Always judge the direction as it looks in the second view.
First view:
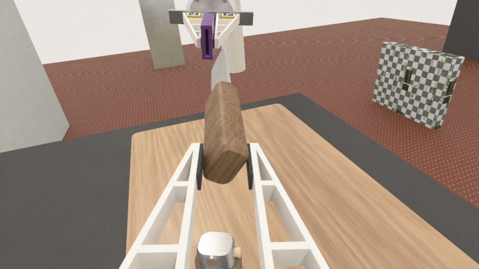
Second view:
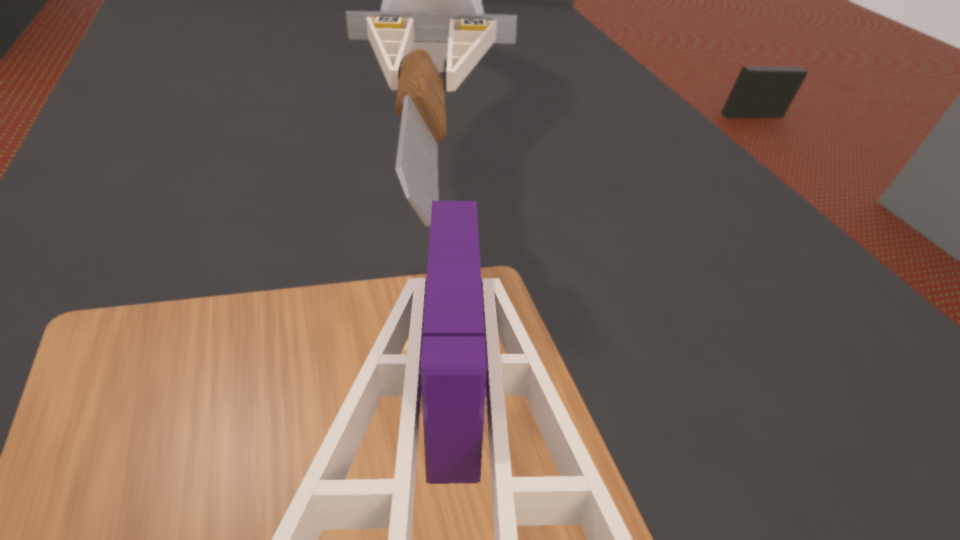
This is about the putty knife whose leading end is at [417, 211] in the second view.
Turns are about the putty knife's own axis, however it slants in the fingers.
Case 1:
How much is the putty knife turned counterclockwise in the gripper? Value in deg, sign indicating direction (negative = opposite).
28
